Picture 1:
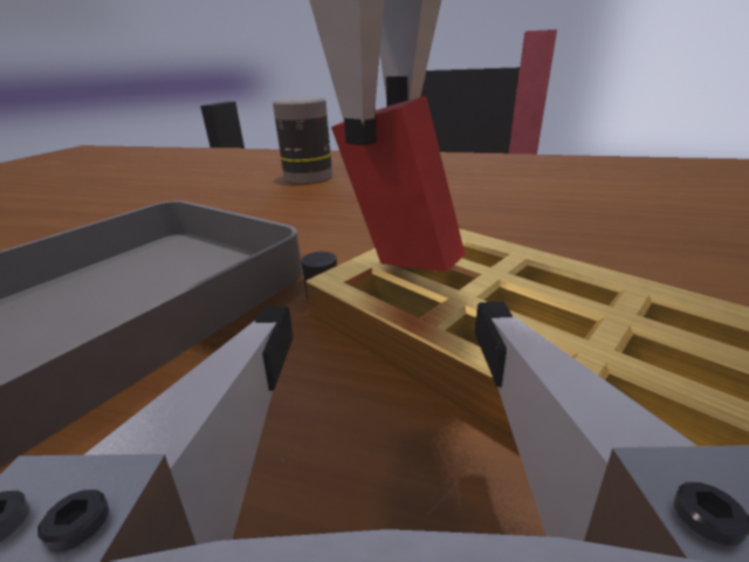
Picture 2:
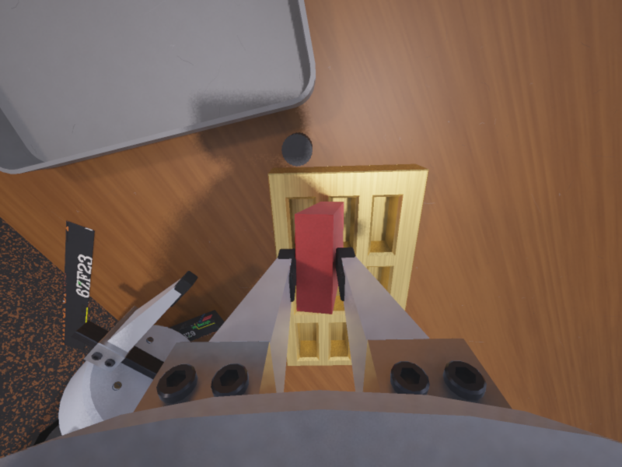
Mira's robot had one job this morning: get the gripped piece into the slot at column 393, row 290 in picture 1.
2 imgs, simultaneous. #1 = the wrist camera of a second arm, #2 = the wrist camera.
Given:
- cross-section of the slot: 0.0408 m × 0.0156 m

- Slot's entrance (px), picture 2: (302, 229)
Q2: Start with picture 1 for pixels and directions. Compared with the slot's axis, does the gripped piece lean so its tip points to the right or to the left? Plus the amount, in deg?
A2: Right, 17°
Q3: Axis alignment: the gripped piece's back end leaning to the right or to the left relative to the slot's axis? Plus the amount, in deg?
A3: Left, 17°
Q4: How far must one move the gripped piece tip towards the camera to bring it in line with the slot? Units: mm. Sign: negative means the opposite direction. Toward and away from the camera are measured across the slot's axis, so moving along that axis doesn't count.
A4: +15
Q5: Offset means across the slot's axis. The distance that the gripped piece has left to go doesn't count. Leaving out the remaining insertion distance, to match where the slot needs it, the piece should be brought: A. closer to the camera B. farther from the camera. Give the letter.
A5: A
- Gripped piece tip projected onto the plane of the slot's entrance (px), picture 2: (331, 228)
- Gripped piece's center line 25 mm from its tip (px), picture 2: (327, 241)
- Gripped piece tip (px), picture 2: (332, 232)
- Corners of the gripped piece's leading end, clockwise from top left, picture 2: (320, 201), (344, 201), (342, 262), (320, 261)
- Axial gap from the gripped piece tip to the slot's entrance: 7 mm
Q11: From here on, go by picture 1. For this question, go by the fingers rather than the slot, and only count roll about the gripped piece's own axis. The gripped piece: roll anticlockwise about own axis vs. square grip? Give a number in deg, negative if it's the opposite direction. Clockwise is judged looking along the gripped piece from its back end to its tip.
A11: -1
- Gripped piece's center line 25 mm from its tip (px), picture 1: (405, 210)
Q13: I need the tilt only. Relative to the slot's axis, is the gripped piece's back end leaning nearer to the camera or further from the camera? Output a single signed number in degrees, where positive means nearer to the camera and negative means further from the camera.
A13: -1
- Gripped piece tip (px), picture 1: (420, 260)
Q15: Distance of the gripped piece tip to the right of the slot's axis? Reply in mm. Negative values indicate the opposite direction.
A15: +12
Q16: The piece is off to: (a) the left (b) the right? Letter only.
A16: b
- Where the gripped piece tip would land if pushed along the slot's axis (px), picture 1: (420, 273)
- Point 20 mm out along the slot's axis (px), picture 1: (392, 248)
